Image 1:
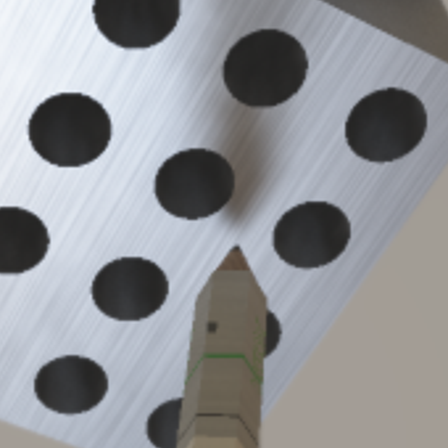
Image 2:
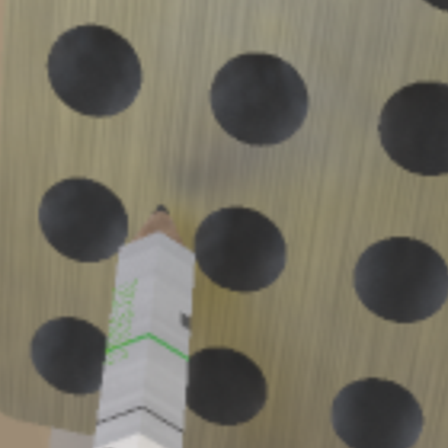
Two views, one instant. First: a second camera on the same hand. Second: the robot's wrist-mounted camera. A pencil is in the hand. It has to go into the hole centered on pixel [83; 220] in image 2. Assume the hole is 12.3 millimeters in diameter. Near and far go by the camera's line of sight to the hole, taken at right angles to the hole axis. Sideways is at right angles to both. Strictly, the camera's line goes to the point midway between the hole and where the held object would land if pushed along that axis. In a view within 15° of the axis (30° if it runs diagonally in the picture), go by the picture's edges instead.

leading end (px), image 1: (236, 247)
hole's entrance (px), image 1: (311, 235)
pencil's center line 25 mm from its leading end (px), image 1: (228, 330)
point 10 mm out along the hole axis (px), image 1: (321, 271)
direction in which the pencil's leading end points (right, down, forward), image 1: [0.10, -0.57, 0.82]
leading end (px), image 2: (161, 208)
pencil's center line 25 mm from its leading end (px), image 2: (151, 309)
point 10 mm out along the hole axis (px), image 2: (62, 255)
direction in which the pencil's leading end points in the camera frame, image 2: [0.10, -0.57, 0.82]
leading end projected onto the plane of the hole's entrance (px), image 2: (167, 198)
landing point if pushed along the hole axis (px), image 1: (234, 237)
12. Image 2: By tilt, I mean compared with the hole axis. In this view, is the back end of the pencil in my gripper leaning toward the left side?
No
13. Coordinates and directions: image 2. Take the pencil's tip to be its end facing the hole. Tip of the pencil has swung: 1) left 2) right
1
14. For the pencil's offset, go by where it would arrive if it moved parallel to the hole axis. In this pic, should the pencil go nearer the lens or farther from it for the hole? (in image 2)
Farther
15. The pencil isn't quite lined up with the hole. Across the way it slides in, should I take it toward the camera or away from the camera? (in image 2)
away
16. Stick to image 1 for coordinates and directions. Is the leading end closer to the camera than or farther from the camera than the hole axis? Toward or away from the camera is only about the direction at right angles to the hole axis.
closer
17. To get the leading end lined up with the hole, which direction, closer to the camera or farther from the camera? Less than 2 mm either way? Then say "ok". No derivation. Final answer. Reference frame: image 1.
farther
